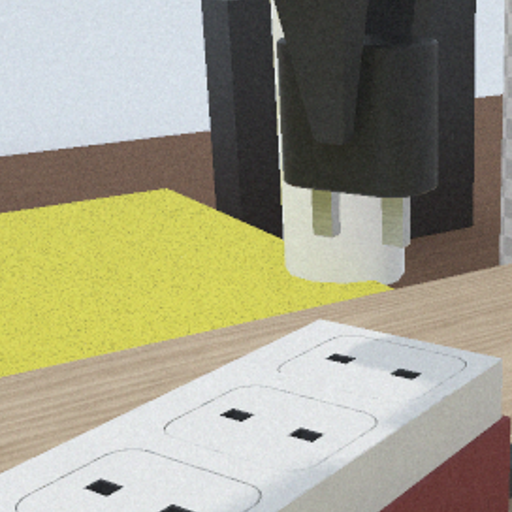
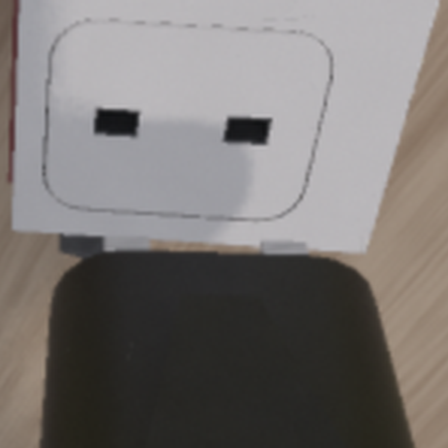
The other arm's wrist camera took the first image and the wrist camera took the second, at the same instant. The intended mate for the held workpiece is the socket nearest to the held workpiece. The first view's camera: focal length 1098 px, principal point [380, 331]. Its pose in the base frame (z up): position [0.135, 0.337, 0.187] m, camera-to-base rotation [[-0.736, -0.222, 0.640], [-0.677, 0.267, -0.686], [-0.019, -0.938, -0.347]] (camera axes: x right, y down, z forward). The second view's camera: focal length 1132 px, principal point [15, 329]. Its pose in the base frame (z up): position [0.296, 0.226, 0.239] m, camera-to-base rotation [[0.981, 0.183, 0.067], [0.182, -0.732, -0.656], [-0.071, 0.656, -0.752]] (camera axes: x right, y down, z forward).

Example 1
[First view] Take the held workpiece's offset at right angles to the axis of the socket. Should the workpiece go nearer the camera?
No
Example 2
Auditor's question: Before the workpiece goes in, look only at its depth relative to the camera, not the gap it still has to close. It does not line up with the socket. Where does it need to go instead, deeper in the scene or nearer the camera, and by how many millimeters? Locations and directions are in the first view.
Deeper in the scene, 0.9 mm
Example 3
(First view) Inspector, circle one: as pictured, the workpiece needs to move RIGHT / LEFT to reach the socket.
Right
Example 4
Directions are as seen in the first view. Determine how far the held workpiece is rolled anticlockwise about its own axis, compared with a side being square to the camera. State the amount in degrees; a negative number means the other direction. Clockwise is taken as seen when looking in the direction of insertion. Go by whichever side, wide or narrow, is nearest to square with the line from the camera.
-33
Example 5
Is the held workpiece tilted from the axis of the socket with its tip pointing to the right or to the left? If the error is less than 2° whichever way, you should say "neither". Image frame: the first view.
neither
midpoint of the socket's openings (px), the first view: [372, 366]
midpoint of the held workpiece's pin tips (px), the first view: [361, 240]
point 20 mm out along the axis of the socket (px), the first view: [371, 298]
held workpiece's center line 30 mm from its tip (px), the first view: [358, 128]
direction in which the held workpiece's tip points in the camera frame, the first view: [0.02, 0.94, 0.35]
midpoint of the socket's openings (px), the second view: [181, 126]
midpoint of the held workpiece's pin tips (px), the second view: [203, 247]
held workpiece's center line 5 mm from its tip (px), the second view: [205, 269]
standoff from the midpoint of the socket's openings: 36.6 mm
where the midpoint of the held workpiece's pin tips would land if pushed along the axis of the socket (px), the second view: [191, 116]
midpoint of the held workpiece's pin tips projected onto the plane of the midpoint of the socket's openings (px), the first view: [364, 367]
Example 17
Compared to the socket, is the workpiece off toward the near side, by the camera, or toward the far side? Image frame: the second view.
Toward the near side, 1.8 mm.
